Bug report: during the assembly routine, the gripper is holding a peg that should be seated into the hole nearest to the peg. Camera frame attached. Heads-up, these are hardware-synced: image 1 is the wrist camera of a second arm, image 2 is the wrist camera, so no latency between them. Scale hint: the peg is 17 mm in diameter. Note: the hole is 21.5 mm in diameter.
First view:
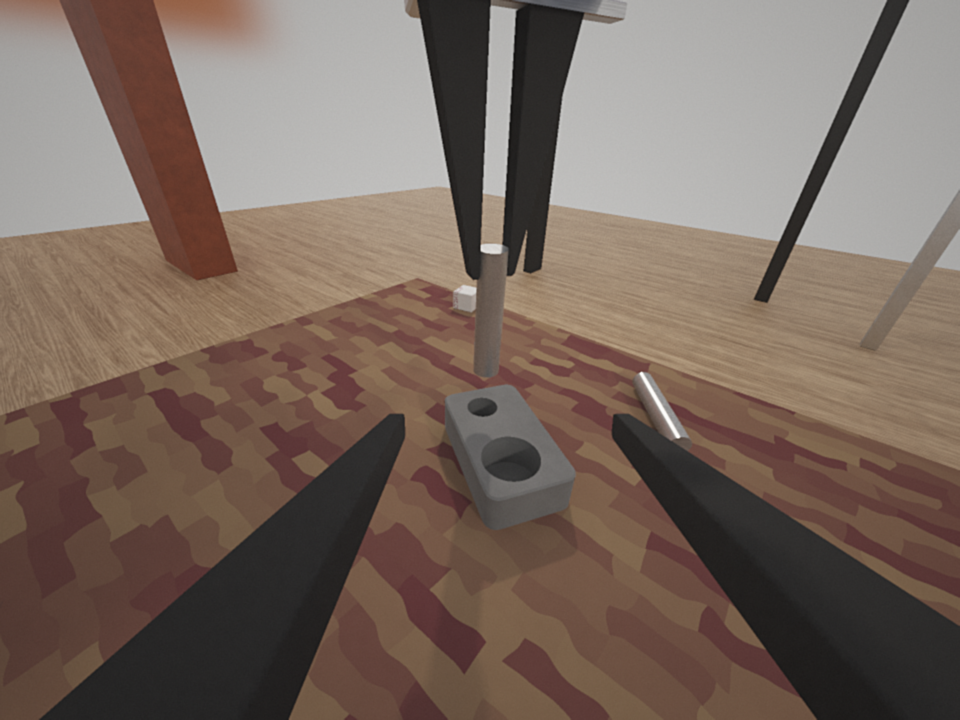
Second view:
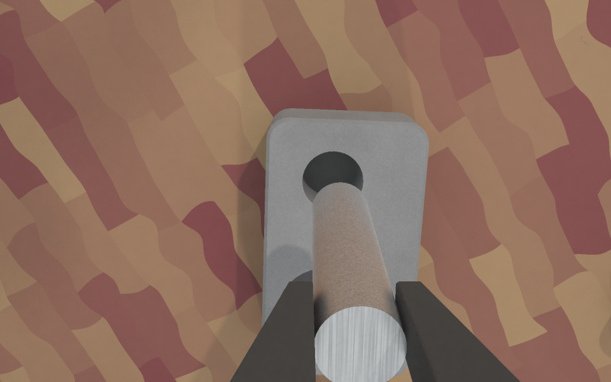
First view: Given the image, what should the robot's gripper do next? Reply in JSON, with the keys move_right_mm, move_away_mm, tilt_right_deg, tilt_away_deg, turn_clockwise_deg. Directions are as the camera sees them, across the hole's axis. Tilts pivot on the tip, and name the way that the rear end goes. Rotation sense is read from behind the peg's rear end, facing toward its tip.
{"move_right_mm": -1.2, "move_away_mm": 0.6, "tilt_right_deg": 0, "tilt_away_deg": 2, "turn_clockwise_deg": 0}
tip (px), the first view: (485, 370)
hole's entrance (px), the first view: (482, 406)
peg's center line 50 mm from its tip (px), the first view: (490, 301)
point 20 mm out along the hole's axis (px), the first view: (483, 384)
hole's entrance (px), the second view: (332, 181)
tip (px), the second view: (339, 209)
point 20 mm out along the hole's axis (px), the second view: (335, 196)
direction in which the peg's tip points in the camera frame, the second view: [0.01, -0.28, 0.96]
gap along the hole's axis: 32 mm
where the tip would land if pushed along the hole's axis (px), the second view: (335, 184)
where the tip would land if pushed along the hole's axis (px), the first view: (484, 407)
